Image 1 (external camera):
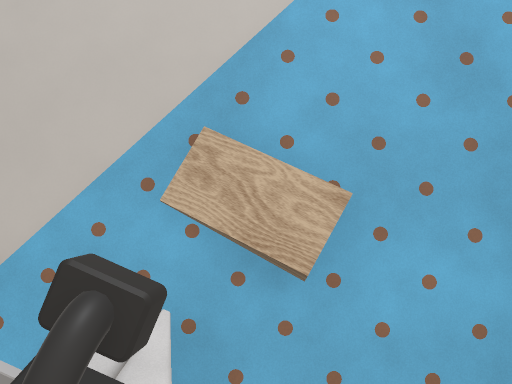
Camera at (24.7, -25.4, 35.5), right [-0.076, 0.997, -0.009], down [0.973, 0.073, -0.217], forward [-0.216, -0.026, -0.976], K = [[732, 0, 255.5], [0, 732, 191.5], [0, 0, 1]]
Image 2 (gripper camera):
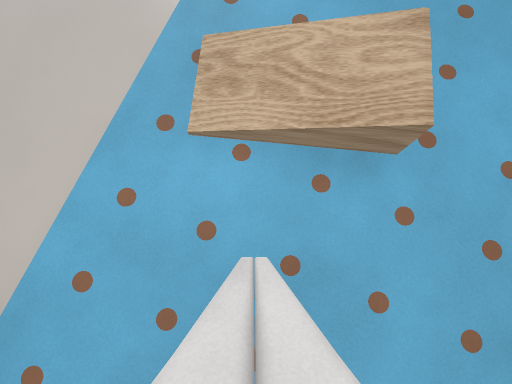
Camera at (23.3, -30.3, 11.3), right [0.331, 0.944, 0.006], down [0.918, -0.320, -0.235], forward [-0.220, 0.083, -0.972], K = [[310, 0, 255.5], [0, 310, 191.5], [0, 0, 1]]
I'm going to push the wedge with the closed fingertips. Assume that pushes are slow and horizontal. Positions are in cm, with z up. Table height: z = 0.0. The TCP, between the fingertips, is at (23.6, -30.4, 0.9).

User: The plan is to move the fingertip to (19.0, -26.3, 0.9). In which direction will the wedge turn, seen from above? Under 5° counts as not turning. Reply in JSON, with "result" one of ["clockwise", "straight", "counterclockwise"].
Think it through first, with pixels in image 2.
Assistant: The push goes from (254, 277) to (318, 115).
In image 2, it goes mostly up.
The center of mass is at (327, 84).
The push's line passes through the center of mass.
Pushing up, through the center of mass, slides it with almost no turn.
Answer: {"result": "straight"}
